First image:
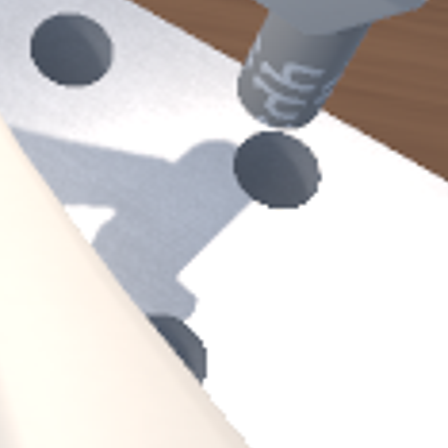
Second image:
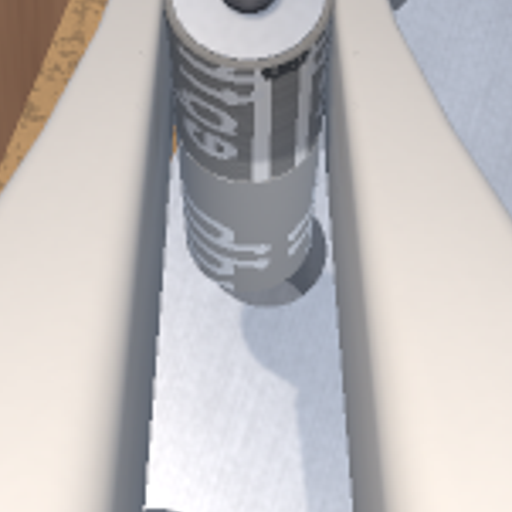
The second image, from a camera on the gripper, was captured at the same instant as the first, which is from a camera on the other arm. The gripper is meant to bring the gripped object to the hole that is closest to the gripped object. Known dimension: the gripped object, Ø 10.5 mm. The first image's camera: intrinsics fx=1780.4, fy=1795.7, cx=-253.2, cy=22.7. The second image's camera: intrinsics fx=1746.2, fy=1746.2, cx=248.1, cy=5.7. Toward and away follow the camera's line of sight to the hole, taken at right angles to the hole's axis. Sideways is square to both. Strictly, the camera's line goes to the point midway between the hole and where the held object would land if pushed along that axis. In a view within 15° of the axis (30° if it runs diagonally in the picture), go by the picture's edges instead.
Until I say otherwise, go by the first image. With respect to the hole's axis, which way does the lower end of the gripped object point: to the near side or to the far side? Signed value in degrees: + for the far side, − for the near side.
-1.2
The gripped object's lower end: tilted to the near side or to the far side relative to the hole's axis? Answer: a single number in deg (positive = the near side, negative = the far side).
1.2
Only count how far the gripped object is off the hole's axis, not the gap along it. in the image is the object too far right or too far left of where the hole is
too far left
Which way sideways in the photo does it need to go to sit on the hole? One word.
right
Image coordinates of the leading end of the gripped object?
[279, 93]
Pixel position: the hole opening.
[277, 169]
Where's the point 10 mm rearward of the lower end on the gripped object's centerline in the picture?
[300, 52]
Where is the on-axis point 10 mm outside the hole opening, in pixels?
[297, 136]
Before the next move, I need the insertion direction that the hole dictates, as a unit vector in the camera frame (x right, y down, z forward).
[0.01, 0.49, 0.87]
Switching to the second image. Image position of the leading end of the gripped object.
[248, 232]
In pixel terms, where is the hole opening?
[266, 248]
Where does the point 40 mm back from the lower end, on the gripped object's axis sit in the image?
[248, 18]
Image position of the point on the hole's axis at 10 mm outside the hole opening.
[269, 211]
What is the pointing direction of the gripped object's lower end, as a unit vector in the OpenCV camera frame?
[0.00, 0.45, 0.89]
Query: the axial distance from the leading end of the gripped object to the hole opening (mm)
15.8 mm
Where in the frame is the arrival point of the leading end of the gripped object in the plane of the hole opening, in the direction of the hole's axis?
[244, 290]
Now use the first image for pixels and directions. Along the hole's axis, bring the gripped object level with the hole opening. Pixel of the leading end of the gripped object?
[248, 148]
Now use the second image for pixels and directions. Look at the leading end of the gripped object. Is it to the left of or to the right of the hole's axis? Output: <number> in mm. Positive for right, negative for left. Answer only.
-1.7
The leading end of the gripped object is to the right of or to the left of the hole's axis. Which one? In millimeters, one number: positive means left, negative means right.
1.7
